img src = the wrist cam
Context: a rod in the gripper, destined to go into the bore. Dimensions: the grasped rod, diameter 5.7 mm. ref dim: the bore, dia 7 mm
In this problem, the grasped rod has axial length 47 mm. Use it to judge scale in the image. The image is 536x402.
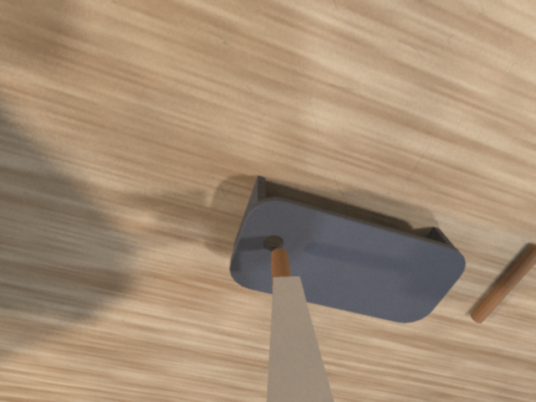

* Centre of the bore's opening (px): (273, 243)
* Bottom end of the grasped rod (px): (279, 254)
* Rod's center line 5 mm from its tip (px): (280, 264)
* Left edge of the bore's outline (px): (264, 244)
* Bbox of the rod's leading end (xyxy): [270, 247, 287, 261]
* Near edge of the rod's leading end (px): (278, 247)
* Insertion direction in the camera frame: [-0.03, -0.50, 0.86]
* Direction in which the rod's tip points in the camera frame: [-0.03, -0.50, 0.86]
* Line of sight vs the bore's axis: 37°
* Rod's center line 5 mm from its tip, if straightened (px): (280, 264)
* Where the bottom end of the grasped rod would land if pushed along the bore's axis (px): (278, 241)
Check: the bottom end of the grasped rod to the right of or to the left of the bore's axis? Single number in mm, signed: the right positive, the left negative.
2
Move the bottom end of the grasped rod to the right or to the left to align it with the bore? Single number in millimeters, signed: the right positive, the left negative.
-2
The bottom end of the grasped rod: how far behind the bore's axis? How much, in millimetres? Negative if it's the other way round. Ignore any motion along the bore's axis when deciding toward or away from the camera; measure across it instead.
-1
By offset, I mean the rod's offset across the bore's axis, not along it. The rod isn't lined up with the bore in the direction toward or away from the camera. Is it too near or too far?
Too near
